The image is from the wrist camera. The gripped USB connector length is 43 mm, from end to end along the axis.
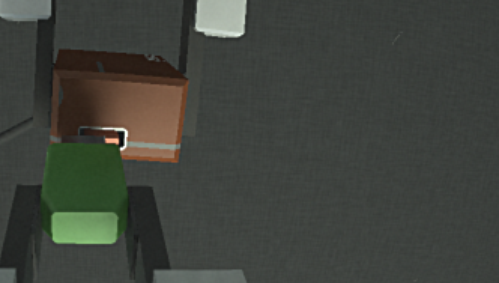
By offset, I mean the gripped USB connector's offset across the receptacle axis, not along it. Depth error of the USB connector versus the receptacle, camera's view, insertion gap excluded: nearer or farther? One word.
farther

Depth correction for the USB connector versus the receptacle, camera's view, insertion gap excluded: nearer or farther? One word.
nearer

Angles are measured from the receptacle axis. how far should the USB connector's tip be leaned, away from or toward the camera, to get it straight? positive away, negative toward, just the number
+5°

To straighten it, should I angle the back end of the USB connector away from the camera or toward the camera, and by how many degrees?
Toward the camera, 5 degrees

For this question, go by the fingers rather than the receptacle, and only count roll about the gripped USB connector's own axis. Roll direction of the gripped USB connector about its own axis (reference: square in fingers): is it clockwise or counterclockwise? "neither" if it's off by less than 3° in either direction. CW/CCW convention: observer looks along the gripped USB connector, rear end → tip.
neither

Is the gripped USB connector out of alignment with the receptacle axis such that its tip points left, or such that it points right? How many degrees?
right, 1°

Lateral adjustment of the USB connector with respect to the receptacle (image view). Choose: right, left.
Right

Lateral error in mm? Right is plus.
-5.4 mm
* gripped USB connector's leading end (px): (83, 142)
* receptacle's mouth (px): (102, 137)
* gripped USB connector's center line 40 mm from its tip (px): (84, 219)
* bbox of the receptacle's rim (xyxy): [78, 127, 125, 148]
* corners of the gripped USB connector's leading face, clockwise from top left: (61, 135), (105, 135), (104, 150), (61, 150)
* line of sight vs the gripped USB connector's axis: 23°
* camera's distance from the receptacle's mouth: 13.7 cm
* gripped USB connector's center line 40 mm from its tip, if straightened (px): (86, 204)
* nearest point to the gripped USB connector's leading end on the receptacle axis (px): (102, 138)
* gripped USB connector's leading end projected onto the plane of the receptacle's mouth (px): (83, 142)
